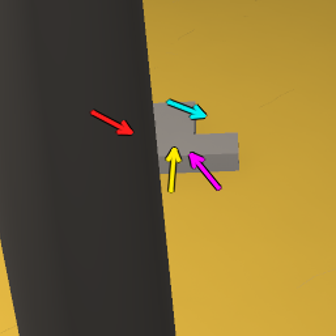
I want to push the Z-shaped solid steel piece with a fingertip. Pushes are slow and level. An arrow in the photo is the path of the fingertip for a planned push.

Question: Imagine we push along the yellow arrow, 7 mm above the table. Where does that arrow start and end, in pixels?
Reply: From (170, 190) to (174, 149)

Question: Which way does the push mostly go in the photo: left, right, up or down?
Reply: up

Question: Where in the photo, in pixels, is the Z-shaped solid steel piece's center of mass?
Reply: (175, 136)

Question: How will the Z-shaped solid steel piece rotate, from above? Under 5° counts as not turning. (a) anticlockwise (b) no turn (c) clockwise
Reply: b
